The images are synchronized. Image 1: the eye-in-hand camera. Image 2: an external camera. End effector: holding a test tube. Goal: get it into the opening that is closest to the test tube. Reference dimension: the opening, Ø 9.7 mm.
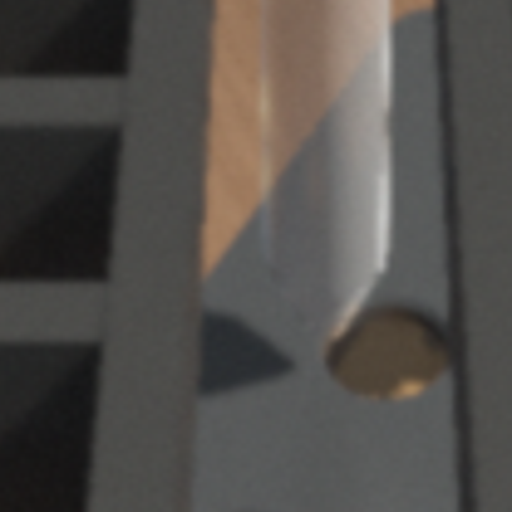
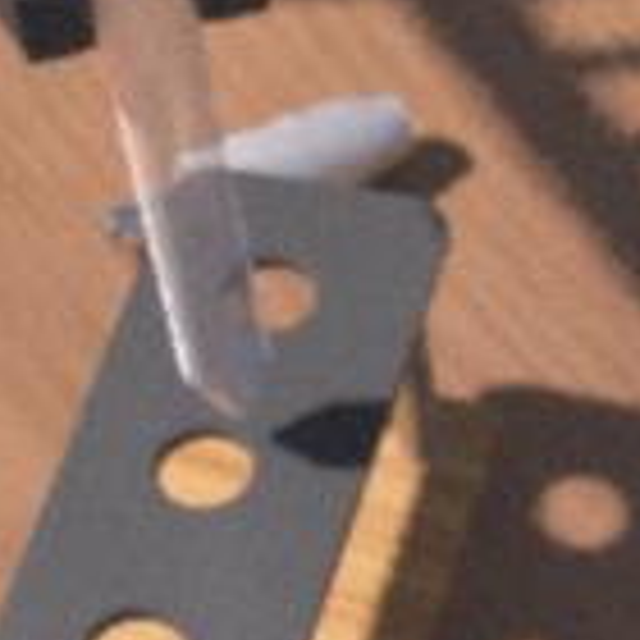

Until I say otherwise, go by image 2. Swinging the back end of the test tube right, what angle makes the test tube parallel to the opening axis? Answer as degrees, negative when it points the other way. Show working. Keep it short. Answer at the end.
Tip at [238, 408]
50 mm back along its center line: [157, 70]
If it were straight, that would be at [183, 65]
The difference has a component of 26.1 px left
At about 11.0 px/mm, that's 26.1 / 11.0 = 2.4 mm
Its back end leans asin(2.4 / 50) = 3° that way, so its tip points right
Final answer: 3

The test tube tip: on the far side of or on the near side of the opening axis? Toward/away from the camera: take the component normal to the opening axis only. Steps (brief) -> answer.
Image 2: tip at [238, 408], opening at [204, 464]
Image 1: tip at [324, 329], opening at [384, 346]
Let g be the gap along the axis, d the offset away from image 2's camera, and s the offset to the right in image 2
s ≈ 4.3 mm
In image 2 it looks 4.9 mm out along the axis: 0.62 g + 0.78 d - 0.01 s = 4.9
In image 1 it looks 1.4 mm out along the axis: 0.68 g - 0.73 d + 0.05 s = 1.4
Solving: g = 4.6 mm, d = 2.7 mm
Final answer: far side
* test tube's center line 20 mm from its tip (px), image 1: [324, 135]
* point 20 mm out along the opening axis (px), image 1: [375, 157]
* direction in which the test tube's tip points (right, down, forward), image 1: [0.00, 0.83, 0.55]
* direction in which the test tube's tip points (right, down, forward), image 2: [0.12, 0.58, 0.81]
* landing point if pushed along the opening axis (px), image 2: [242, 437]
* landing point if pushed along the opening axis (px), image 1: [327, 372]

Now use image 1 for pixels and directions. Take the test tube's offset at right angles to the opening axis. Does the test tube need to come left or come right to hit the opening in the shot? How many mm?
Right, 4.5 mm

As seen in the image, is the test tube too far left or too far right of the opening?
Too far left

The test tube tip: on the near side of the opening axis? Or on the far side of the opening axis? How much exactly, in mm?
2.3 mm to the near side

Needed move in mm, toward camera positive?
-2.3 mm
